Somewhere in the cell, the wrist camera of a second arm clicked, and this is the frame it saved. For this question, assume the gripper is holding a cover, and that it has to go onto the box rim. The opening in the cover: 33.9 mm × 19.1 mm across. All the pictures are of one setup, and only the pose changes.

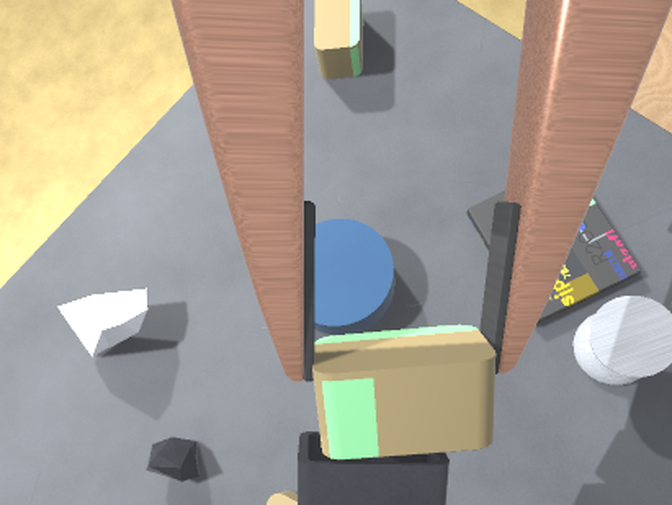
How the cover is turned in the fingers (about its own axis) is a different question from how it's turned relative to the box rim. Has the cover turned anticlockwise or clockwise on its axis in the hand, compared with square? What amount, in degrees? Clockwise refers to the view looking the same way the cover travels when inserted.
clockwise, 9 deg
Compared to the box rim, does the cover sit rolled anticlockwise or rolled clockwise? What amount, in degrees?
clockwise, 2 deg
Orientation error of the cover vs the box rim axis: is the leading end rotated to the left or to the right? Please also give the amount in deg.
right, 5 deg
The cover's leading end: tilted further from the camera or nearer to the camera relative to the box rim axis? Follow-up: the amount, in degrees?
further, 9 deg
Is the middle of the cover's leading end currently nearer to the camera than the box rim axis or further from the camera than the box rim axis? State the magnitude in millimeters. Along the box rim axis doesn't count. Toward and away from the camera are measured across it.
further, 1.5 mm
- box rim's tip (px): (370, 446)
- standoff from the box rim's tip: 4.2 mm

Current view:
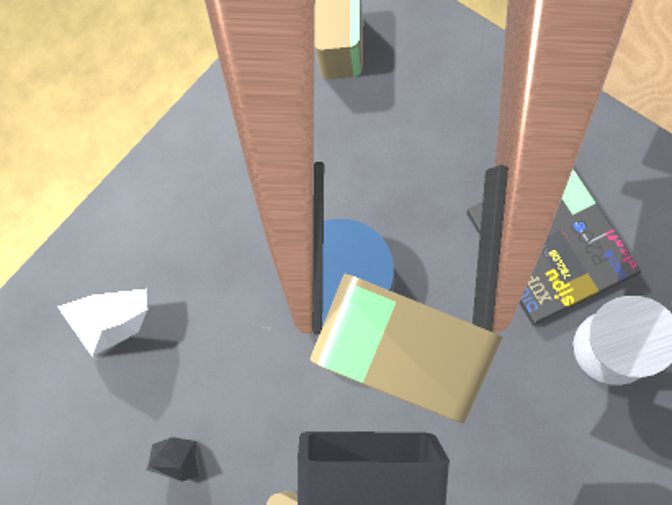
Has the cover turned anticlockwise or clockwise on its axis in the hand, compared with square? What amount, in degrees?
clockwise, 5 deg
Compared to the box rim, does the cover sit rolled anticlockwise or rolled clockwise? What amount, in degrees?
clockwise, 2 deg
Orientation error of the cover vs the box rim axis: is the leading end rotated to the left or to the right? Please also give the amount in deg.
left, 20 deg
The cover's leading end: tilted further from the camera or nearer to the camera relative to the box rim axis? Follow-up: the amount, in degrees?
nearer, 10 deg
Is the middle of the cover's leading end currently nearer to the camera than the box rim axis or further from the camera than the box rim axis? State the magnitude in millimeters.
further, 5.1 mm
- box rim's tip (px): (370, 446)
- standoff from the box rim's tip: 13.0 mm

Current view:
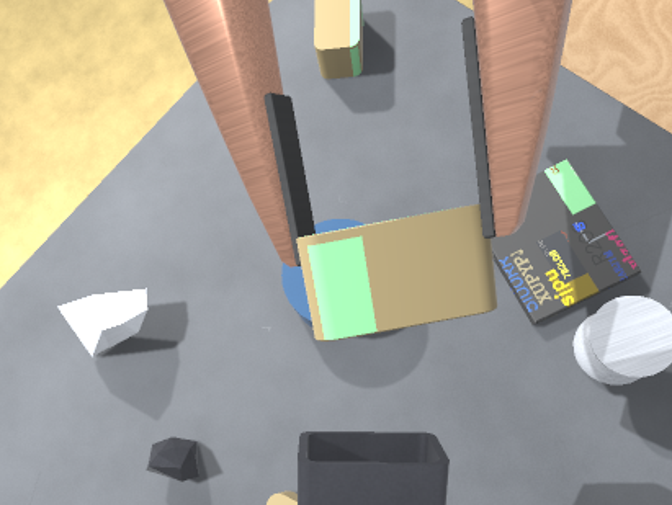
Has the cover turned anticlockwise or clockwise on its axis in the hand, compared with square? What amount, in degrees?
anticlockwise, 32 deg
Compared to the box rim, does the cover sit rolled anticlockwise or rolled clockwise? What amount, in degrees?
anticlockwise, 1 deg
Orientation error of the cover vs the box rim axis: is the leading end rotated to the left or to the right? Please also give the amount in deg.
right, 11 deg
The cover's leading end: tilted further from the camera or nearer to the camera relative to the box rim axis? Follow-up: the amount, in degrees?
further, 1 deg
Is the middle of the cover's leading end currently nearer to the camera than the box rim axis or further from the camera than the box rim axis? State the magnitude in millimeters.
nearer, 0.3 mm
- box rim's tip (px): (370, 446)
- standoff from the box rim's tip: 30.2 mm

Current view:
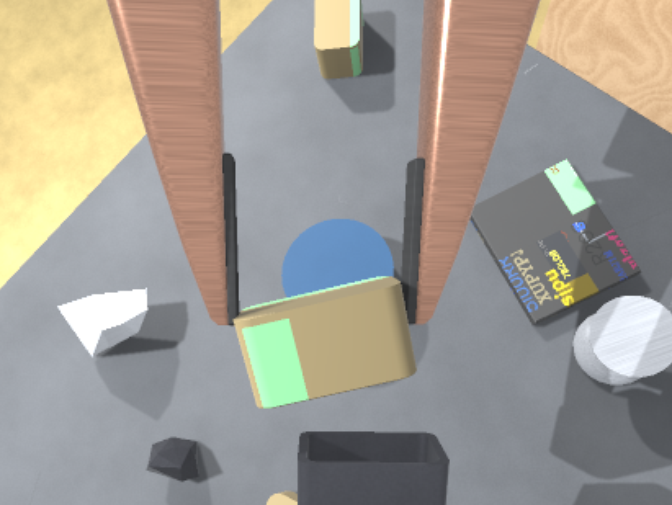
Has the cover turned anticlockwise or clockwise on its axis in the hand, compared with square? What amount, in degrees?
clockwise, 4 deg
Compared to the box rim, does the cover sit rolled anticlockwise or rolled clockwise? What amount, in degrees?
anticlockwise, 1 deg
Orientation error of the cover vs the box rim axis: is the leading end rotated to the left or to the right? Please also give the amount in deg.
right, 13 deg
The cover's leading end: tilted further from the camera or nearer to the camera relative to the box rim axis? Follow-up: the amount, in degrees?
further, 1 deg
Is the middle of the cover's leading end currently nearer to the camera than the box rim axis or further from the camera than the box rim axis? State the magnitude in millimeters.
further, 6.9 mm
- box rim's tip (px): (370, 446)
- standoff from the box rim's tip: 13.8 mm

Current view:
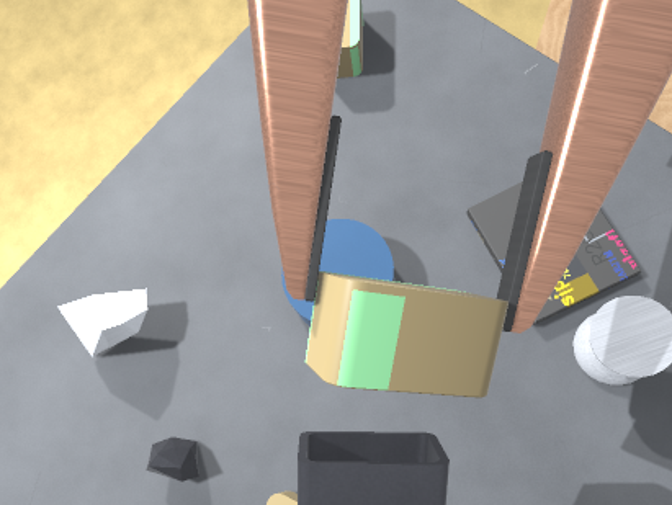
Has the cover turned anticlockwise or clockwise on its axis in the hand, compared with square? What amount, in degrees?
anticlockwise, 16 deg
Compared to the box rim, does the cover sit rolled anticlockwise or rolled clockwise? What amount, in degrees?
anticlockwise, 16 deg
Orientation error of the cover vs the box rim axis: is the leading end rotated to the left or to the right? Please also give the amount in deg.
left, 8 deg
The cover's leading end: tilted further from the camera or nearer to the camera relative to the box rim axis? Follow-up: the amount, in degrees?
nearer, 3 deg
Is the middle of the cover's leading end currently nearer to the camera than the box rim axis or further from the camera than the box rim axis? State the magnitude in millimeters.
nearer, 1.5 mm
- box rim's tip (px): (370, 446)
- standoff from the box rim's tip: 17.1 mm

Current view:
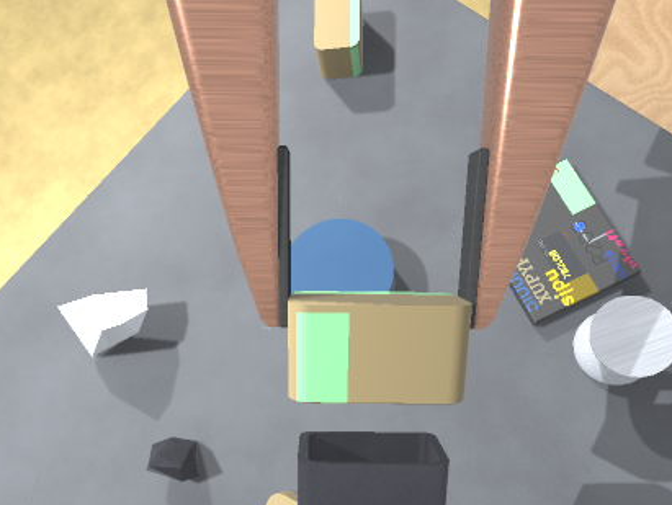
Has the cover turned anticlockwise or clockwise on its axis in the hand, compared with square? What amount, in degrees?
0 deg
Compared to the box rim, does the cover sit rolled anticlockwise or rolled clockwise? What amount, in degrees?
0 deg
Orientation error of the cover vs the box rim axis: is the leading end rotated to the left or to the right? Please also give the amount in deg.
0 deg
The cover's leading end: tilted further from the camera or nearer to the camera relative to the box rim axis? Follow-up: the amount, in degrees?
0 deg
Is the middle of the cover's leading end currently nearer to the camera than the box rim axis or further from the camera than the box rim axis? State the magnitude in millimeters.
0.0 mm
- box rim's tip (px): (370, 446)
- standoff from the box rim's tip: 14.2 mm

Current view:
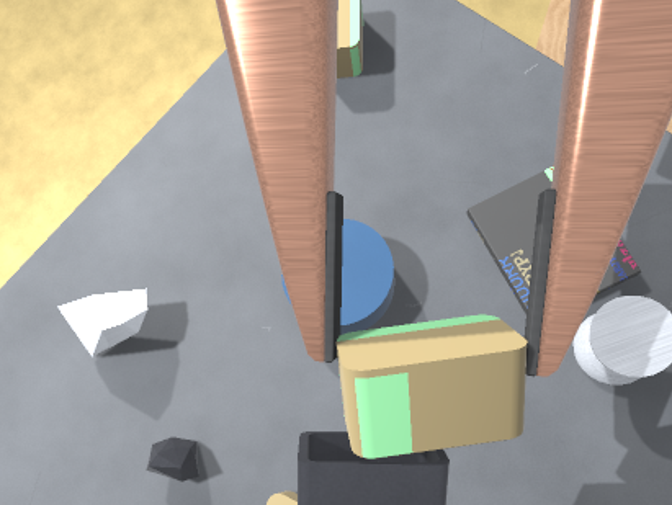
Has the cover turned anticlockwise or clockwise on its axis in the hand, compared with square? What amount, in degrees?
anticlockwise, 18 deg
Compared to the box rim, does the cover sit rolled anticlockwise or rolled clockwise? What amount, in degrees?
anticlockwise, 3 deg
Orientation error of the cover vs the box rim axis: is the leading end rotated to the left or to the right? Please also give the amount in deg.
right, 6 deg
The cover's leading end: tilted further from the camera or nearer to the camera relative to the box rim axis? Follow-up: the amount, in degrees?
further, 10 deg
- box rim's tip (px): (370, 446)
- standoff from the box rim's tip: 6.2 mm
